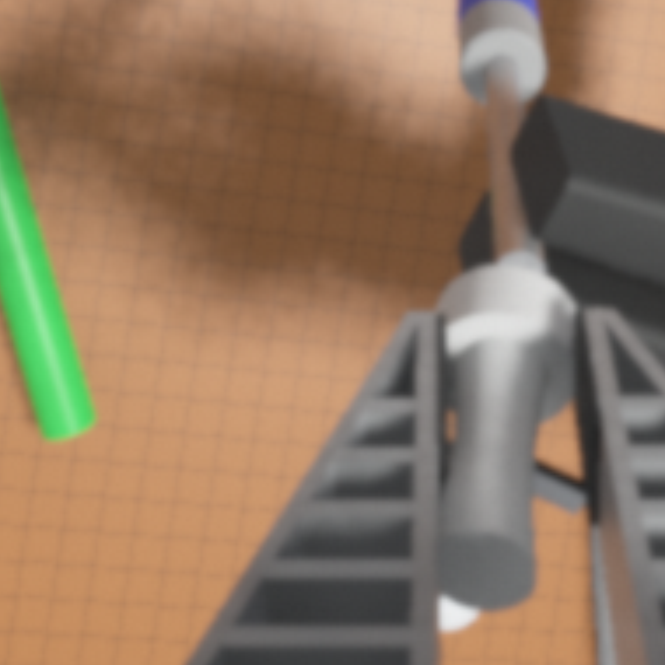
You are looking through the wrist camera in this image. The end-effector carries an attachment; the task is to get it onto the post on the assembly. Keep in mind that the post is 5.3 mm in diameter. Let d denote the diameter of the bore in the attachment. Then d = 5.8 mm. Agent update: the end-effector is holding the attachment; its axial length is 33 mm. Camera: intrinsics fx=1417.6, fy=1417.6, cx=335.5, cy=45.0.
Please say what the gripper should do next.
Tilt the attachment's rear end 6° right and 4° to the near side, pivoting on its leading end. Shift the attachment 1.9 mm right and 1.8 mm to the far side. Then guide it straight on.

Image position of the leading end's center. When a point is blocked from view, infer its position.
(506, 322)

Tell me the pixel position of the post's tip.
(520, 272)

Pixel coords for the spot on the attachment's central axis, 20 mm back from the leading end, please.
(492, 460)

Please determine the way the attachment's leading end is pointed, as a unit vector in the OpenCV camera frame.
[0.17, -0.46, 0.87]

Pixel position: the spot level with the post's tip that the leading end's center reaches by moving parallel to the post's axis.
(502, 259)

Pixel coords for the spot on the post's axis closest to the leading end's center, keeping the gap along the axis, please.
(526, 335)

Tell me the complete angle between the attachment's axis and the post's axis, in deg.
8
